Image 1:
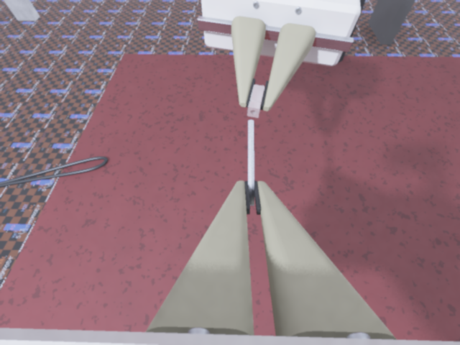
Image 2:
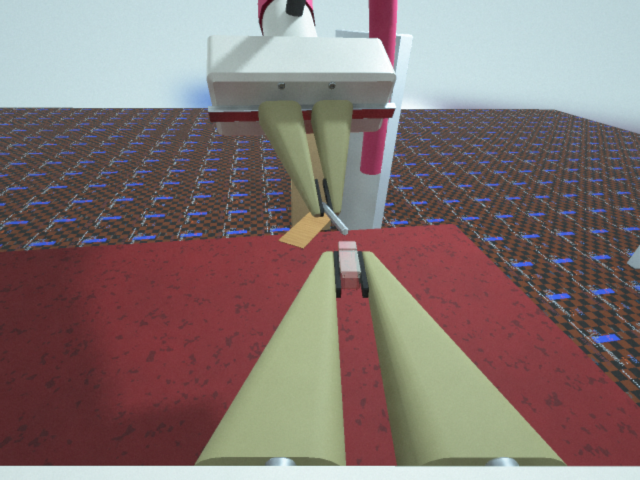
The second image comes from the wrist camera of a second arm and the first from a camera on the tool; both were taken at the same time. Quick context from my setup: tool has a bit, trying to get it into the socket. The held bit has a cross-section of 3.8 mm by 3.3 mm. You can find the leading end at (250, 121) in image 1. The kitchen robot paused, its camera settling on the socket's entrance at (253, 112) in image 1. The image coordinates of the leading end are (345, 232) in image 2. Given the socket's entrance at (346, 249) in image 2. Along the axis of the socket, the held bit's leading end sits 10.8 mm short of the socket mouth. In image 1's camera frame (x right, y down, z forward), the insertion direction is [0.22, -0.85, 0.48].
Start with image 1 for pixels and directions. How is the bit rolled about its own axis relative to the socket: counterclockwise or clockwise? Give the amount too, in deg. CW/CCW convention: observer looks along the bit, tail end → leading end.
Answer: Can't tell exactly from this view: somewhere between 27 degrees clockwise and 5 degrees counterclockwise. I'd look again from closer, or from another side.
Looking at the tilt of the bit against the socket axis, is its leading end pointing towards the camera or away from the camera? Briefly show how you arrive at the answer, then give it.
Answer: If it were straight, the bit would be seen about 47° from end-on
It's seen about 57° from end-on
Its tail end leans 57 - 47 = 10° away from the camera, so its leading end points towards the camera
Final answer: towards
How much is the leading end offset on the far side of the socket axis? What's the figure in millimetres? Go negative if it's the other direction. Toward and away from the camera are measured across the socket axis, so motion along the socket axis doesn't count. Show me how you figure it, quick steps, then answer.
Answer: Image 1: leading end at (250, 121), socket at (253, 112)
Image 2: leading end at (345, 232), socket at (346, 249)
Let g be the gap along the axis, d the offset away from image 1's camera, and s the offset to the right in image 1
s ≈ -0.2 mm
In image 1 it looks 5.5 mm out along the axis: 0.71 g + 0.7 d = 5.5
In image 2 it looks 8.3 mm out along the axis: 0.53 g - 0.85 d + 0.05 s = 8.3
Solving: g = 10.8 mm, d = -3.1 mm
Final answer: -3.1
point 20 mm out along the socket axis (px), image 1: (247, 135)
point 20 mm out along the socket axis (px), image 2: (344, 228)
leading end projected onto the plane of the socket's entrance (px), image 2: (346, 243)
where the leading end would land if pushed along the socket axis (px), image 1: (253, 109)
